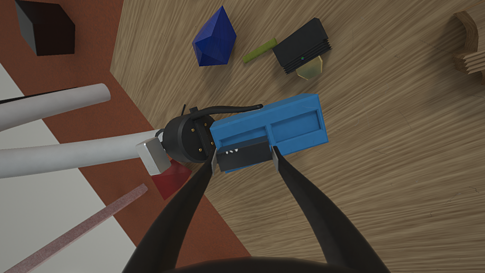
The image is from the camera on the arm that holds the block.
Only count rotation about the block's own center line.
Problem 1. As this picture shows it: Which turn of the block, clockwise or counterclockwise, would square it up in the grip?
clockwise
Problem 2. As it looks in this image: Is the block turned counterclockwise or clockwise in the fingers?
counterclockwise
